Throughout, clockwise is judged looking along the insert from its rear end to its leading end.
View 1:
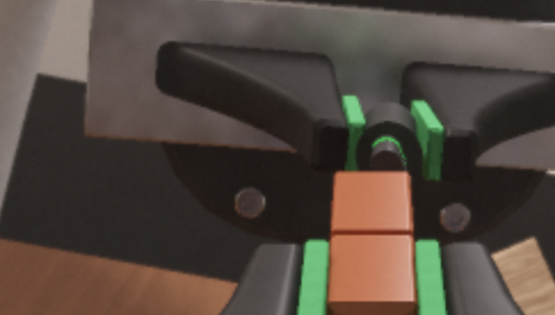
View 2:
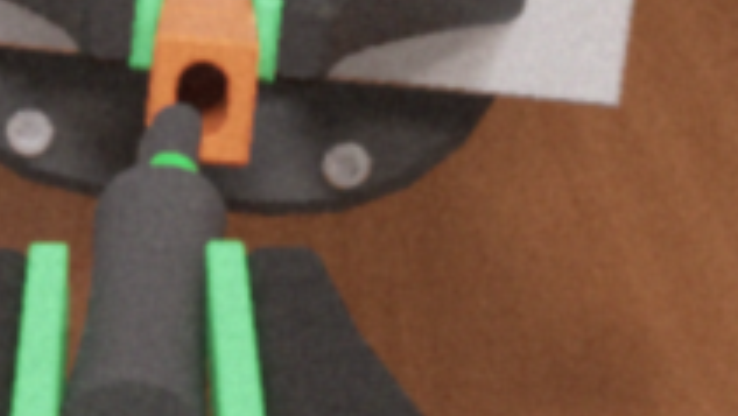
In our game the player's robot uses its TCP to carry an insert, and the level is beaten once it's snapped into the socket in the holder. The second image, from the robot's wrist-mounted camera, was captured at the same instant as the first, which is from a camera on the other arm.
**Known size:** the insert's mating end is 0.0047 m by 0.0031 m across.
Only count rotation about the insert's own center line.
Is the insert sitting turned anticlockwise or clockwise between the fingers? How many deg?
Clockwise, 27°
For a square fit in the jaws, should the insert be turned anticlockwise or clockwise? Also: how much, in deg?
Anticlockwise, 27°
